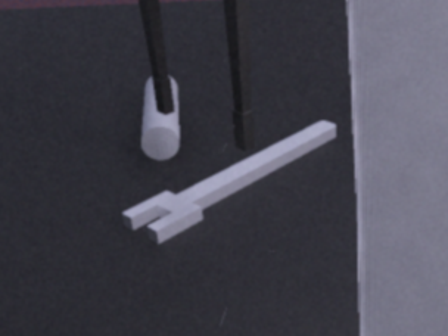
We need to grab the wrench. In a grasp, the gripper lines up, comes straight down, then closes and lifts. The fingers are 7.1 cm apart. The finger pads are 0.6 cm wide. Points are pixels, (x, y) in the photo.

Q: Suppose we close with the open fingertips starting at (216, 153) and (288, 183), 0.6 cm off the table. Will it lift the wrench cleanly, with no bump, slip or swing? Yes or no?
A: Yes
